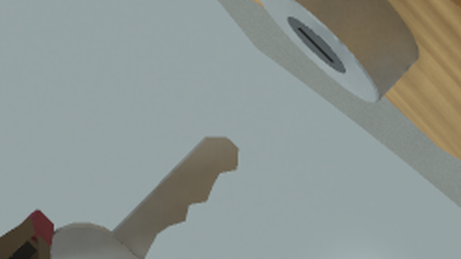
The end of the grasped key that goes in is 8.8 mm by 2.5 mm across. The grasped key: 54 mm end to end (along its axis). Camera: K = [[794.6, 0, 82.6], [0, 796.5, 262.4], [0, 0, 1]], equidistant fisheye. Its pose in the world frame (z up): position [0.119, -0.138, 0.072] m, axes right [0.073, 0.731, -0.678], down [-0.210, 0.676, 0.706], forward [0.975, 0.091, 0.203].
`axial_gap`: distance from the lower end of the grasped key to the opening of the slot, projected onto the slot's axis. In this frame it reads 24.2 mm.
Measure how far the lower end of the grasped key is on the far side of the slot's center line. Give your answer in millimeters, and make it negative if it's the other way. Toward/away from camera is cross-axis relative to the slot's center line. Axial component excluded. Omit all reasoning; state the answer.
4
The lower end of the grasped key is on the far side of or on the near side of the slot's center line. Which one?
far side
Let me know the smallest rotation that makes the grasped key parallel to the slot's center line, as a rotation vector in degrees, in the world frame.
[-1, 0, 0]
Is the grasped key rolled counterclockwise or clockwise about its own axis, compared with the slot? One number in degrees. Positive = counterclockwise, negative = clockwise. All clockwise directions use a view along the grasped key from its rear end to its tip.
-6
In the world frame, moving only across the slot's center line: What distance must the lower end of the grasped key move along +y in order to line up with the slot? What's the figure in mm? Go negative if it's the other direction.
-2
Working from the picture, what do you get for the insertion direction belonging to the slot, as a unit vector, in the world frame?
[0.00, 0.00, -1.00]
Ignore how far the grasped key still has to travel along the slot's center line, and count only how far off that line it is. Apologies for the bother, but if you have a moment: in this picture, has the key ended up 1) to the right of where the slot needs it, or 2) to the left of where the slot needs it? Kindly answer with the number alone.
1
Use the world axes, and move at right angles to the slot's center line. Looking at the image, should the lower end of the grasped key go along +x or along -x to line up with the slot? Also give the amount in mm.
4 mm -x
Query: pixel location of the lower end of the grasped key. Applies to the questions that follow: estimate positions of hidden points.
(232, 142)
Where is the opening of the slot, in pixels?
(316, 44)
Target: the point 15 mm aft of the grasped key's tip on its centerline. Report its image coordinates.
(177, 198)
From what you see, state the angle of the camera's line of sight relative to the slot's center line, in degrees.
79
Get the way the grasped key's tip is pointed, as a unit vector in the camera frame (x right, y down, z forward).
[0.69, -0.70, -0.20]
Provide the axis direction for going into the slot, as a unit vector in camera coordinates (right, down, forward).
[0.68, -0.71, -0.20]
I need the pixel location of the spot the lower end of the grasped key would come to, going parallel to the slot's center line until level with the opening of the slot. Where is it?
(319, 52)
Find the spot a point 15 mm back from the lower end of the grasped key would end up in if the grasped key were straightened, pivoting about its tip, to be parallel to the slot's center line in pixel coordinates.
(178, 199)
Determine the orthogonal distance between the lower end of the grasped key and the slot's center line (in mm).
4
